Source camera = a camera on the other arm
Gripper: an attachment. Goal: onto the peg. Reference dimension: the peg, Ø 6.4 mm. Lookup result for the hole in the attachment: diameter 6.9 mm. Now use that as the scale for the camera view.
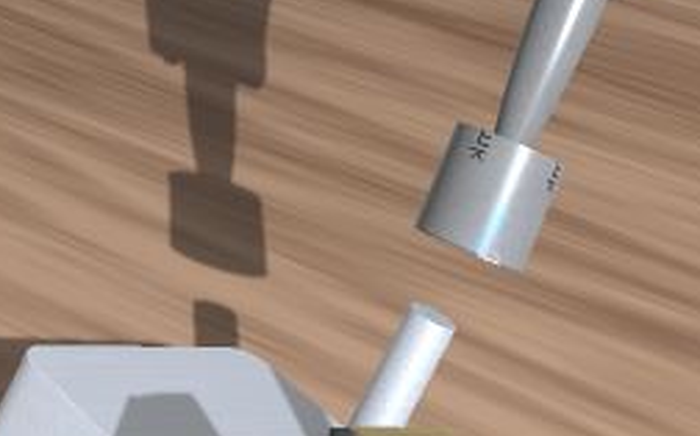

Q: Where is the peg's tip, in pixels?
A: [433, 315]
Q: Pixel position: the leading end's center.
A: [466, 250]
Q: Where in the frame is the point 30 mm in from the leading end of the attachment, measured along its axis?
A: [554, 36]
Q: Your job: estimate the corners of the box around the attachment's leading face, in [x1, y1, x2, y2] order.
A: [413, 227, 520, 274]
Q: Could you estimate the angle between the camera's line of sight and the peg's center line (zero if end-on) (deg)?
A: 76 degrees
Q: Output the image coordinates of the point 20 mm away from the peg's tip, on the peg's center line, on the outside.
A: [505, 178]
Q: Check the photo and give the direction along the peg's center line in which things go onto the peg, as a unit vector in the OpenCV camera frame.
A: [-0.44, 0.89, 0.11]
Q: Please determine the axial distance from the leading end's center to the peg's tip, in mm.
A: 9 mm
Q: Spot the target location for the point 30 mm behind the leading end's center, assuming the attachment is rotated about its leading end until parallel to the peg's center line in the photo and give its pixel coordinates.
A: [575, 43]
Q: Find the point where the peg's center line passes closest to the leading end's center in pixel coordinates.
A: [466, 253]
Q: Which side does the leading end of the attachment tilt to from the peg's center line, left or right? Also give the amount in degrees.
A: right, 5 degrees
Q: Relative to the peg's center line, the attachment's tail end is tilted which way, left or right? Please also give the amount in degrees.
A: left, 5 degrees
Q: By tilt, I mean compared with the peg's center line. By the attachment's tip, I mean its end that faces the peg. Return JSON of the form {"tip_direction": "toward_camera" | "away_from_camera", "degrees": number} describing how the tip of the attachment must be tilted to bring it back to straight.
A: {"tip_direction": "away_from_camera", "degrees": 10}
